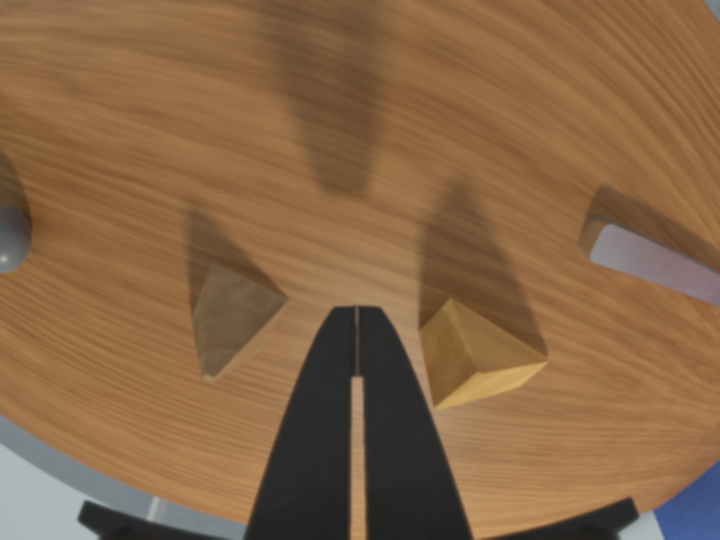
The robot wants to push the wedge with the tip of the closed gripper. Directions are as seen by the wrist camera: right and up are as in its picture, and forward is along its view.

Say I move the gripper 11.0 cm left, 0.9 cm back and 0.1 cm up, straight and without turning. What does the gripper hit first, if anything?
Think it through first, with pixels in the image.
Path of the gripper's tip: (357, 309) to (76, 300)
Height above the table: 2.6 cm to 3.1 cm
Nothing is in the way.
Answer: Nothing
